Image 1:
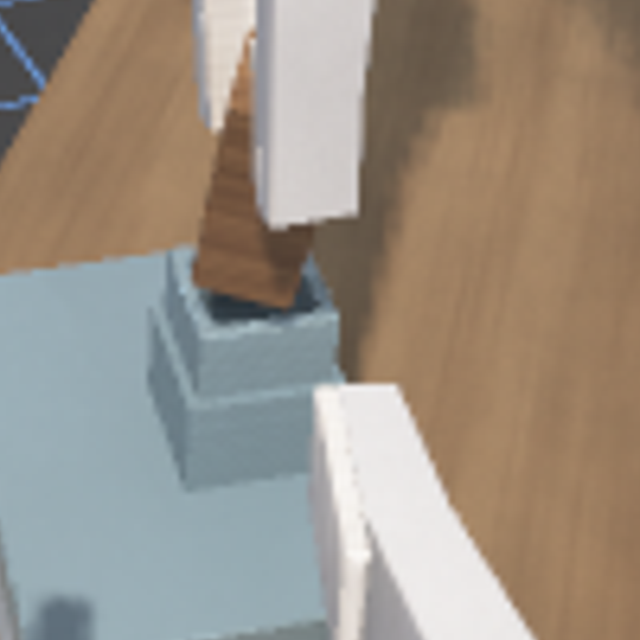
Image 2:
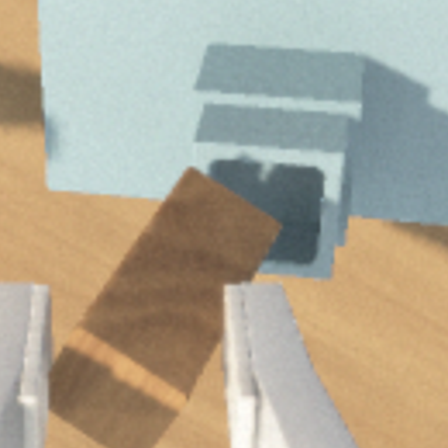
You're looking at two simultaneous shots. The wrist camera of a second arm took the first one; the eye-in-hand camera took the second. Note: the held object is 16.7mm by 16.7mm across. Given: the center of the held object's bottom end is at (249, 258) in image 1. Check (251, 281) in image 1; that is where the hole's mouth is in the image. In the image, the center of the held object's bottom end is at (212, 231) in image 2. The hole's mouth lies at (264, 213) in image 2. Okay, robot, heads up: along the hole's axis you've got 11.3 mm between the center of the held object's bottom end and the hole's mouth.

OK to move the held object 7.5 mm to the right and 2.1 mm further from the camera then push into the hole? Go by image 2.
No. Tilt the held object's rear end 12 degrees to the right and 4 degrees nearer to the camera, pivoting on its tip. Roll it 26 degrees anticlockwise, as seen from its rear end. Then make that move, and push it straight in.

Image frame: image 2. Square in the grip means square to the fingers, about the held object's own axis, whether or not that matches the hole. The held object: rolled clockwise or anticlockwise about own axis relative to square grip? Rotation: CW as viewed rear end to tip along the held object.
clockwise
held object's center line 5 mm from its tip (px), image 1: (254, 238)
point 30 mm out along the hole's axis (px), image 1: (263, 135)
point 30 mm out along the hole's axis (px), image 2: (245, 324)
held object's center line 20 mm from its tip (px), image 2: (164, 307)
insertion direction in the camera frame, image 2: [0.18, -0.55, 0.82]
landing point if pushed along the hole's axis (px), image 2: (220, 193)
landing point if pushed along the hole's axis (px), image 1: (245, 311)
